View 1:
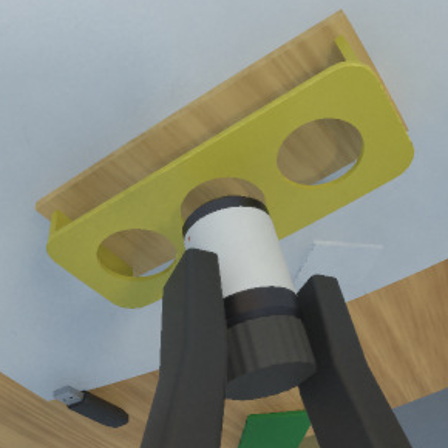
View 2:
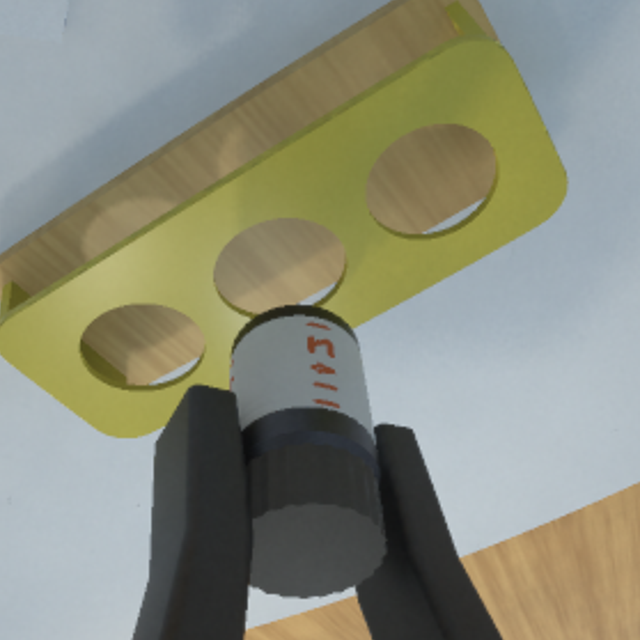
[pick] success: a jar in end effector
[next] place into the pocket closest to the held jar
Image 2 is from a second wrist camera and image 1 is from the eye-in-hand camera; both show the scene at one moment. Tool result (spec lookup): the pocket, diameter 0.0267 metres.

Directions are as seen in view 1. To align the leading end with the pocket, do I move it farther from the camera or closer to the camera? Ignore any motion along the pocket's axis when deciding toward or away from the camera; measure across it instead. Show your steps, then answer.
View 1: leading end at [224, 219], pocket at [223, 209]
View 2: leading end at [295, 350], pocket at [280, 272]
Let g be the gap along the axis, d the offset away from view 1's camera, and s the offset to the right in view 1
s ≈ -0.2 mm
In view 1 it looks 2.6 mm out along the axis: 0.71 g + 0.71 d = 2.6
In view 2 it looks 15.4 mm out along the axis: 0.67 g - 0.74 d - 0.06 s = 15.4
Solving: g = 12.8 mm, d = -9.2 mm
Answer: farther
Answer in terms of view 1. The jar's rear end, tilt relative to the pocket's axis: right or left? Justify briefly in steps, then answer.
Leading end at [224, 219]
30 mm back along its center line: [250, 312]
If it were straight, that would be at [237, 306]
The difference has a component of 11.6 px right
At about 4.05 px/mm, that's 11.6 / 4.05 = 2.9 mm
Its rear end leans asin(2.9 / 30) = 6° that way, so its leading end points left
Answer: right
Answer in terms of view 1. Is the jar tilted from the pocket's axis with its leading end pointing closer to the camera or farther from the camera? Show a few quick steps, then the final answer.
If it were straight, the jar would be seen about 46° from end-on
It's seen about 55° from end-on
Its rear end leans 55 - 46 = 9° farther from the camera, so its leading end points closer to the camera
Answer: closer
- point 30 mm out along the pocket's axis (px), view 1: [235, 286]
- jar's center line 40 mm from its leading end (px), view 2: [305, 508]
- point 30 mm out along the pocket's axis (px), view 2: [305, 386]
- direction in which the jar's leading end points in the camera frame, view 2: [0.05, -0.52, 0.86]
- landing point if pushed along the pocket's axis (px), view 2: [285, 305]
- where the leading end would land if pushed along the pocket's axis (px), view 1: [219, 188]
